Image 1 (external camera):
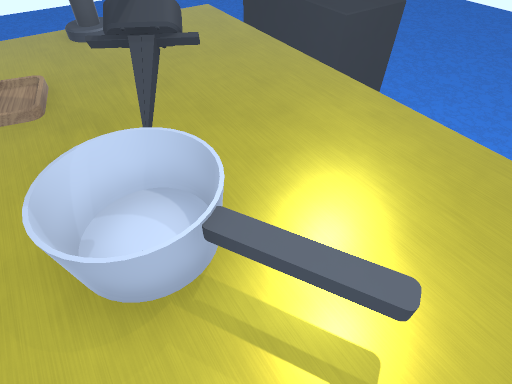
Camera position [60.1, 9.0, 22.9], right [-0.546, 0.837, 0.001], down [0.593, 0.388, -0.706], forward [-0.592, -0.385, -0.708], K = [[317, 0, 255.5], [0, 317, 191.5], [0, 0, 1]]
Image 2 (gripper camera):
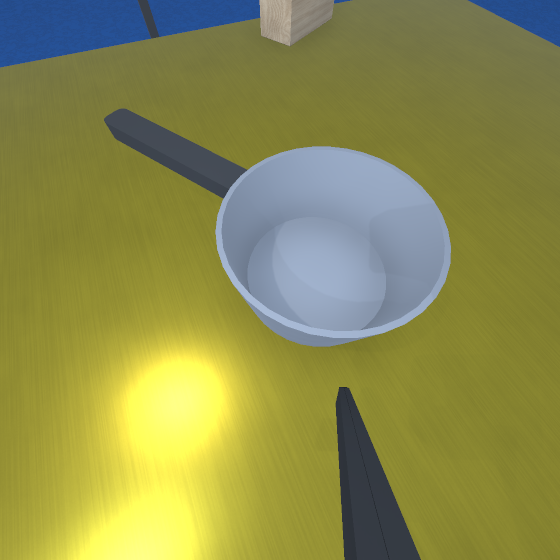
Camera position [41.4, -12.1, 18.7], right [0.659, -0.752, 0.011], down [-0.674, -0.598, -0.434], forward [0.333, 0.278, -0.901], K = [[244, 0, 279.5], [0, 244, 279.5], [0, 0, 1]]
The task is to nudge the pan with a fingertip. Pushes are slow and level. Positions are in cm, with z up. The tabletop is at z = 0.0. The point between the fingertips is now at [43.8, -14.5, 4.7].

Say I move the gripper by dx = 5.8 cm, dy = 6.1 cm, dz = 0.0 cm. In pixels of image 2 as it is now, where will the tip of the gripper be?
[316, 255]

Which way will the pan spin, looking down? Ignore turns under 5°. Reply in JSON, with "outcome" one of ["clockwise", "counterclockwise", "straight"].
{"outcome": "straight"}

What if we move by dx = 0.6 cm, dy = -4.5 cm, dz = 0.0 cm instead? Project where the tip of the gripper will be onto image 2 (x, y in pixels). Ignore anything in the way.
[425, 450]

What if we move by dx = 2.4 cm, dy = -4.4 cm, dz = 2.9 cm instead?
[484, 422]

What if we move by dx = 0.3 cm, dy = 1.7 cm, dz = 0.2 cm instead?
[319, 364]

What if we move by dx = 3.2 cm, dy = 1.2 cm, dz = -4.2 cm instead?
[340, 346]
